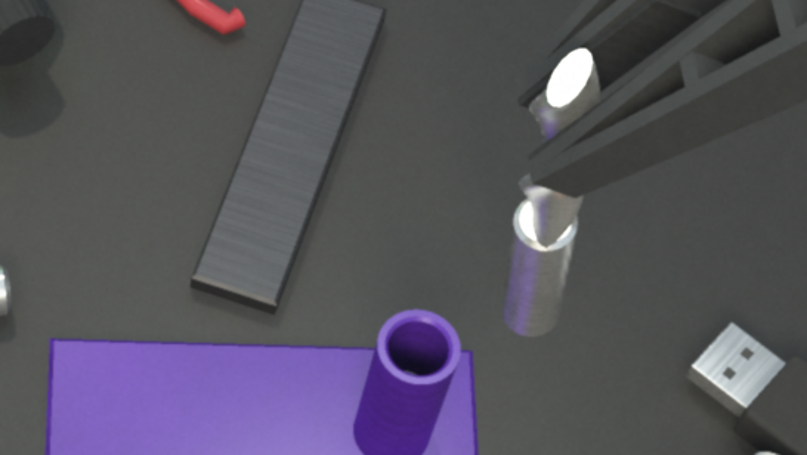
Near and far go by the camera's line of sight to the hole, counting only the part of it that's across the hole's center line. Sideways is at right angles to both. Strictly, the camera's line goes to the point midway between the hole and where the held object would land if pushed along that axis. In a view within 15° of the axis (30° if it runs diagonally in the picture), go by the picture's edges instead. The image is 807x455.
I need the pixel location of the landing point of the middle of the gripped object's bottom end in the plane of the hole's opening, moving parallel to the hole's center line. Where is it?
(525, 324)

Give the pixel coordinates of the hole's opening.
(419, 346)

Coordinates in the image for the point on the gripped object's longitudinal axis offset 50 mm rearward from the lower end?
(553, 171)

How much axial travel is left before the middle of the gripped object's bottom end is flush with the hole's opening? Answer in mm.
4 mm

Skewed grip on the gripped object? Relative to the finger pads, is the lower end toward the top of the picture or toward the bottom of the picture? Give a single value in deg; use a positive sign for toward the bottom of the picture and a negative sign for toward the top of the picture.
-6

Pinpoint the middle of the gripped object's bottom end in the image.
(530, 312)

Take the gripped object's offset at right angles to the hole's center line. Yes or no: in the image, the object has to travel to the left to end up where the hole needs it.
Yes

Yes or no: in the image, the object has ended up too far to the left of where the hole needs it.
No

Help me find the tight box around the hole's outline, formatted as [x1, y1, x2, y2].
[388, 319, 449, 374]

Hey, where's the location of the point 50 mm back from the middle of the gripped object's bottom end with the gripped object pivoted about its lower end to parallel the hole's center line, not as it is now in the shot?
(597, 149)

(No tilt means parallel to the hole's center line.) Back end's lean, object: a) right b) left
b

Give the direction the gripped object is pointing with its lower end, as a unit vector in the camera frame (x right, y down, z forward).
[0.12, 0.39, 0.91]

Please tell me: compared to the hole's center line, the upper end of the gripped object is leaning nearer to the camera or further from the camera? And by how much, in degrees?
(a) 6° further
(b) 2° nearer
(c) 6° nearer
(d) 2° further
c

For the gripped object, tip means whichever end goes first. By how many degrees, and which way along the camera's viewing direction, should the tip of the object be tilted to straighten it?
6° toward the camera

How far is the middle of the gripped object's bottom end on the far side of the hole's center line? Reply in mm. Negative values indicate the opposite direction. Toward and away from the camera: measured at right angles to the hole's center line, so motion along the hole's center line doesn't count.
10

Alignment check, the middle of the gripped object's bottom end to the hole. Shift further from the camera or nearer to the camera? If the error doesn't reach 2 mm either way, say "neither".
nearer

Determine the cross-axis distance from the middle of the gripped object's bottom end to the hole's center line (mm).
18 mm
